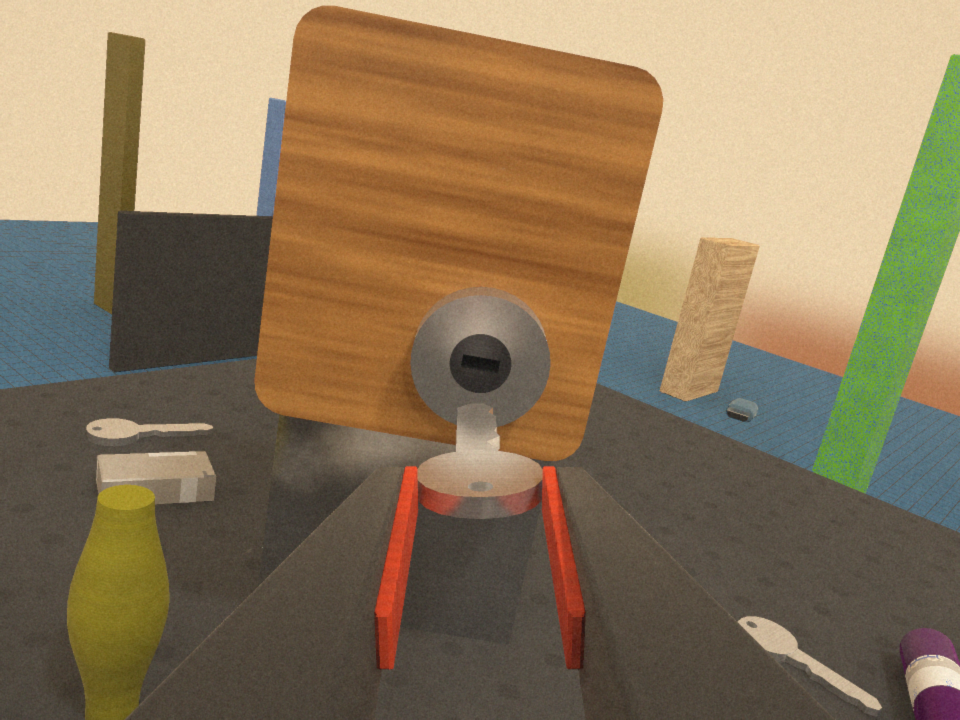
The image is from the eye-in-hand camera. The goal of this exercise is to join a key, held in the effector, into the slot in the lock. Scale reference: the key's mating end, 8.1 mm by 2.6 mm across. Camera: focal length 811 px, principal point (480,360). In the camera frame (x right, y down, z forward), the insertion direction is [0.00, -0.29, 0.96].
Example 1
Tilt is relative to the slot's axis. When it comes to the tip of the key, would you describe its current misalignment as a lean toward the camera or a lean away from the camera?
Away

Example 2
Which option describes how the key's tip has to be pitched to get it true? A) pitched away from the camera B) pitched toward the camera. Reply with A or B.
B

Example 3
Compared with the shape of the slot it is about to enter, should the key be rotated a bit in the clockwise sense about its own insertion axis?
Yes

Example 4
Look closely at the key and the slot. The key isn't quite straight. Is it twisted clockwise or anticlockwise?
anticlockwise

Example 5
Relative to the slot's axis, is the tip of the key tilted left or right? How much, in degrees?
left, 1°

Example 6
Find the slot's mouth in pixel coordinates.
(480,363)

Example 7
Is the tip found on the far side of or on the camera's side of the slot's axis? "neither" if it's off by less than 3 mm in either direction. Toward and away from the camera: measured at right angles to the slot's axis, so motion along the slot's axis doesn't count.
far side

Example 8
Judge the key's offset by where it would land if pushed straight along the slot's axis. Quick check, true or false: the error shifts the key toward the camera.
False

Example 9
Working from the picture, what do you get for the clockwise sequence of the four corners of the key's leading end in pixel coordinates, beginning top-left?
(471,403), (482,403), (482,414), (471,414)

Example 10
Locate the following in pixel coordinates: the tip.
(476,409)

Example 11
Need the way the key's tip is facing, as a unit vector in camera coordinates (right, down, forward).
[-0.02, -0.23, 0.97]

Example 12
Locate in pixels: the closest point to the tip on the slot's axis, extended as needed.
(480,382)

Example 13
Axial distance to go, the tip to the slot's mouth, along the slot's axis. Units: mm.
14 mm

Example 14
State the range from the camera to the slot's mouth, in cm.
18.5 cm

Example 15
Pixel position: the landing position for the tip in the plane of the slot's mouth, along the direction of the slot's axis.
(477,388)

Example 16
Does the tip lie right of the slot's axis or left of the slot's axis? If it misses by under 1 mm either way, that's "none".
none
